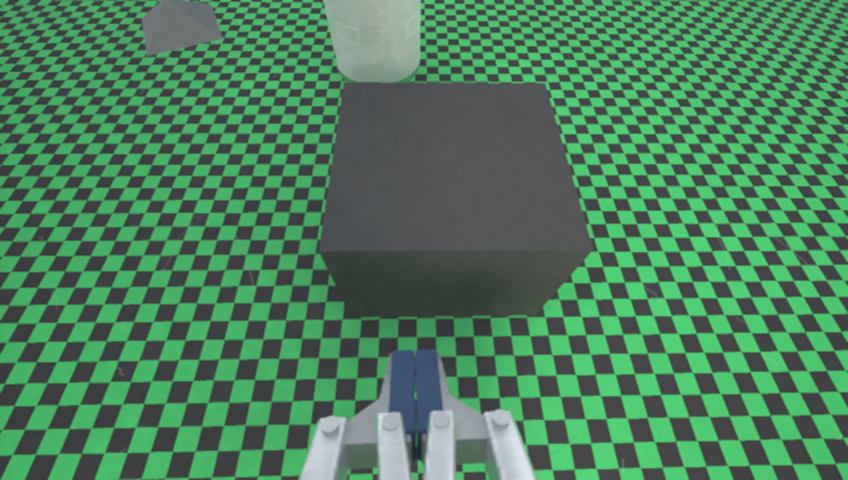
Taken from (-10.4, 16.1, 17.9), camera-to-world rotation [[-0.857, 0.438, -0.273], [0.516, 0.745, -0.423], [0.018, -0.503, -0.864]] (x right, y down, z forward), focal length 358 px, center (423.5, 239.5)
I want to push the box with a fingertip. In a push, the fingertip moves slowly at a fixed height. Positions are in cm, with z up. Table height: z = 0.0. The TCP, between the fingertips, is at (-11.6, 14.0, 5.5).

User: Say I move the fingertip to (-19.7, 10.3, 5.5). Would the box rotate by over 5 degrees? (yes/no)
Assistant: yes

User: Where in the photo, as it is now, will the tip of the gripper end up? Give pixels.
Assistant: (532, 188)

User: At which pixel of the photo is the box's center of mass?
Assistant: (444, 204)
